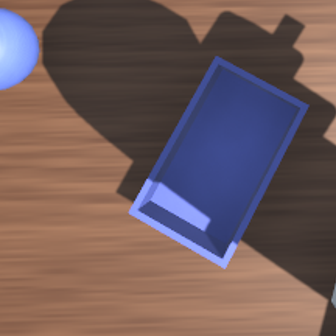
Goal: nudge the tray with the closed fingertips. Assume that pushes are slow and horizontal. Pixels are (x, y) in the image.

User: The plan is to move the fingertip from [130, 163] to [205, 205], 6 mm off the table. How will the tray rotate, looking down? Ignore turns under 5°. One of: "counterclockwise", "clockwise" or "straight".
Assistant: counterclockwise

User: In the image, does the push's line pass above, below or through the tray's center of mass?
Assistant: Below it

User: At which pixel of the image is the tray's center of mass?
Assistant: [223, 155]

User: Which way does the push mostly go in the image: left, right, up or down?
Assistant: right
